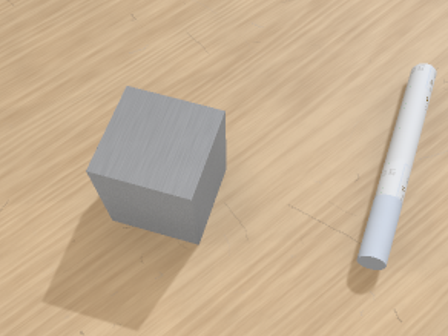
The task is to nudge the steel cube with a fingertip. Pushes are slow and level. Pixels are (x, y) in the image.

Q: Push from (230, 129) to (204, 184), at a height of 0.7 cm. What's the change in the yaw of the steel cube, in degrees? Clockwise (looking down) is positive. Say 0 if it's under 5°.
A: 33
